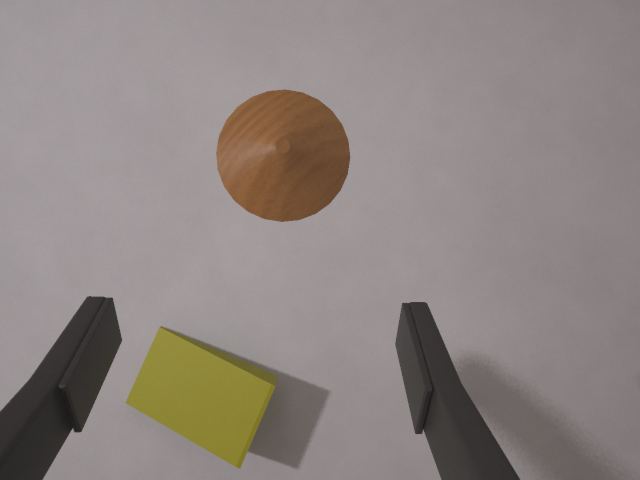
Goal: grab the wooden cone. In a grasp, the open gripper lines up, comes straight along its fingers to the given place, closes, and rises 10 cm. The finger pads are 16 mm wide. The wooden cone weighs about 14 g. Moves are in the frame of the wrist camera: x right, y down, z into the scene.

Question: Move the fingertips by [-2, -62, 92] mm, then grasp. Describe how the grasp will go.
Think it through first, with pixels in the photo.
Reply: Open fingertips: [193, 155] and [364, 161]
Their height above the table: 14 mm
Way in: clear.
The fingers overlap it by 4 mm from their tips.
They meet a corner or a slope.
That's too steep for friction to hold.
Answer: It slips out as the fingers close.
